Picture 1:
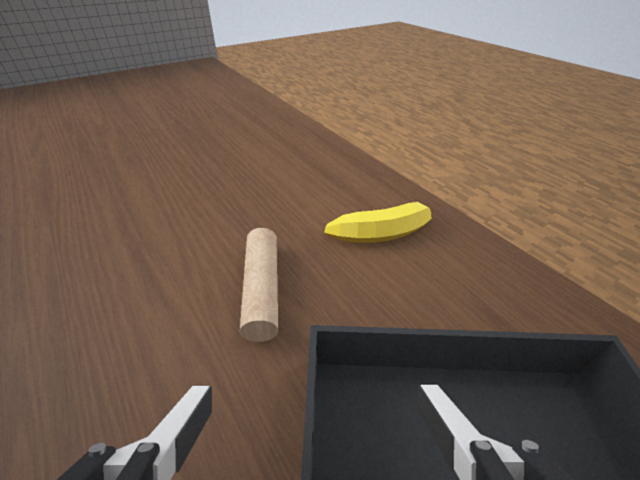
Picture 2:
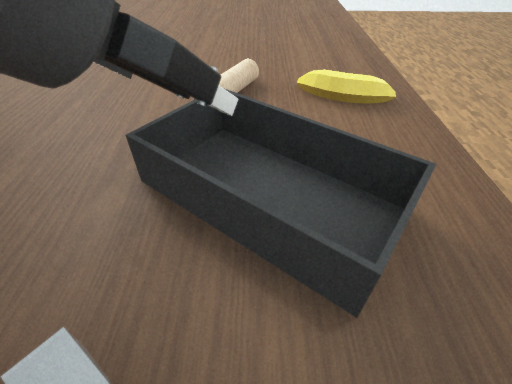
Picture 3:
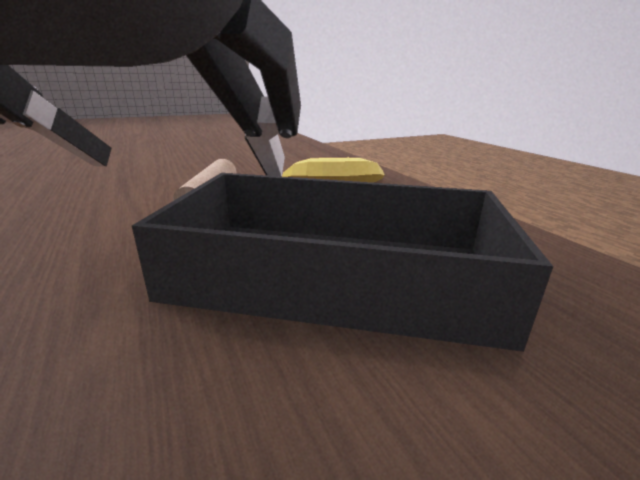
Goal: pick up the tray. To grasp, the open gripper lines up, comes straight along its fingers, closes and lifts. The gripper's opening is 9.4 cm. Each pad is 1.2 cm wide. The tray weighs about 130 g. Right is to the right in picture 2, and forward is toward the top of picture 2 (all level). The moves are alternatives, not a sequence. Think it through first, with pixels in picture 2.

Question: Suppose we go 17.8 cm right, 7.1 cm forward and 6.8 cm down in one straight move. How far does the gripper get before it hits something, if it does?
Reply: Path of the gripper's tip: (175, 86) to (365, 119)
Height above the table: 6.4 cm to -0.3 cm
After 5.8 cm, a finger hits the tray at (304, 119).
Answer: About 5.8 cm

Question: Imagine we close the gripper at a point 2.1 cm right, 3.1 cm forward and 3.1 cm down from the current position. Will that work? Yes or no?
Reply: Open fingertips: (174, 92) and (255, 121)
Their height above the table: 3.3 cm
Way in: clear.
The fingers overlap it by 2.3 cm from their tips.
Width at the pads: 0.4 cm
Once gripped, the pads press on it head-on.
Weight: about 130 g
Center of mass: (270, 180)
The pads can hold that.
Answer: Yes

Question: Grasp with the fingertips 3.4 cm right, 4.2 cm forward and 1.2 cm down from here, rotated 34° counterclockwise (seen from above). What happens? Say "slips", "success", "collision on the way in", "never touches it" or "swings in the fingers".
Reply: Open fingertips: (172, 79) and (279, 79)
Their height above the table: 5.2 cm
Way in: clear.
Between the pads: nothing. They close 0.5 cm to the side of it.
Answer: never touches it

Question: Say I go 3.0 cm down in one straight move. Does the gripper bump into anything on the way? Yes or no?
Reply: Path of the gripper's tip: (175, 86) to (181, 122)
Height above the table: 6.4 cm to 3.4 cm
Nothing is in the way.
Answer: No

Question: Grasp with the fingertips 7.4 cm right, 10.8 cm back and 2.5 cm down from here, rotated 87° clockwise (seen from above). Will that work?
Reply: Open fingertips: (232, 285) and (316, 170)
Their height above the table: 4.0 cm
Way in: clear.
The fingers overlap it by 1.3 cm from their tips.
Width at the pads: 0.4 cm
Once gripped, the pads press on it head-on.
Weight: about 130 g
Center of mass: (270, 180)
The pads can hold that.
Answer: Yes
